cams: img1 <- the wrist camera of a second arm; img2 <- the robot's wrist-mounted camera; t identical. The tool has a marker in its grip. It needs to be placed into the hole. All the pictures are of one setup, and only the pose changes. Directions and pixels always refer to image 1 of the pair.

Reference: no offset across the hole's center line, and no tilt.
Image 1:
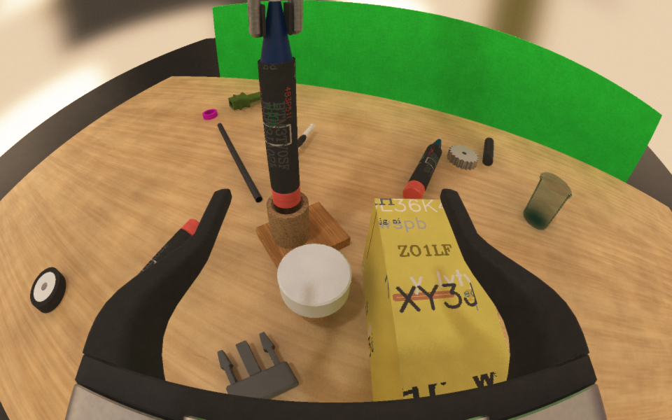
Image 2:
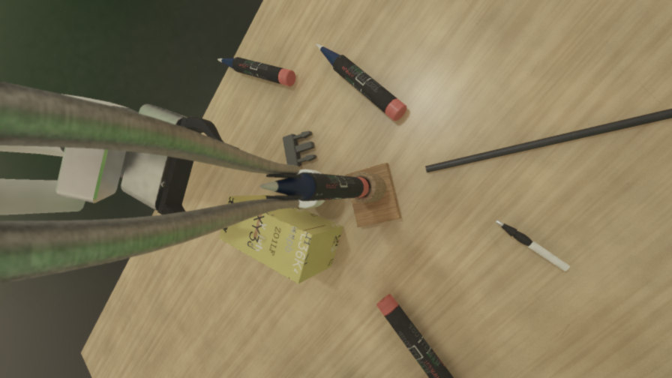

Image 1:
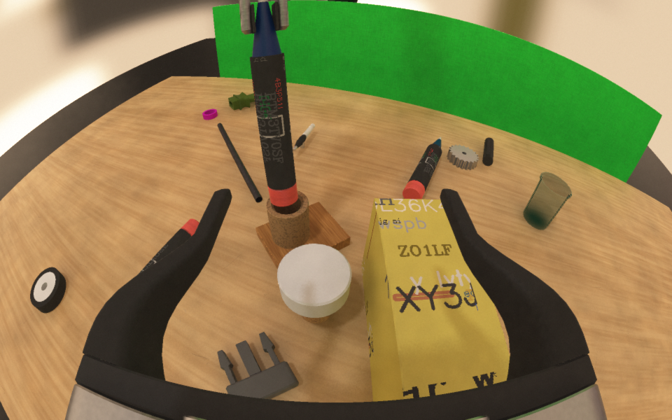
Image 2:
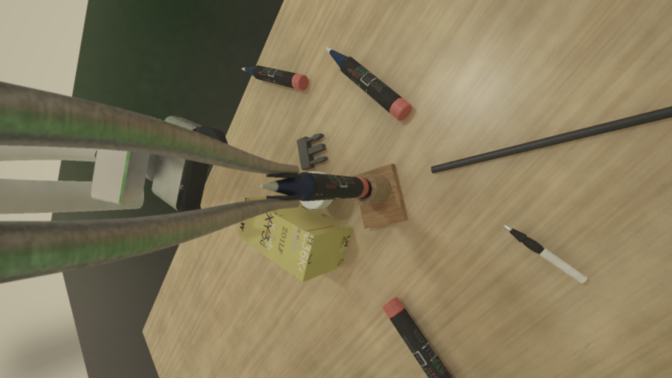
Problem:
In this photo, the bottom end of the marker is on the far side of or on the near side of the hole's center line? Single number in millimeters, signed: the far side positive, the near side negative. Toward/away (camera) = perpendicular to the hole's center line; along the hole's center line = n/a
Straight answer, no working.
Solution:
-0.6

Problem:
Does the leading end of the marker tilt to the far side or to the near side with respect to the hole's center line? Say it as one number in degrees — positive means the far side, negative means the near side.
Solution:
-9
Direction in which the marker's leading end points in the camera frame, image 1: [0.03, 0.81, 0.58]
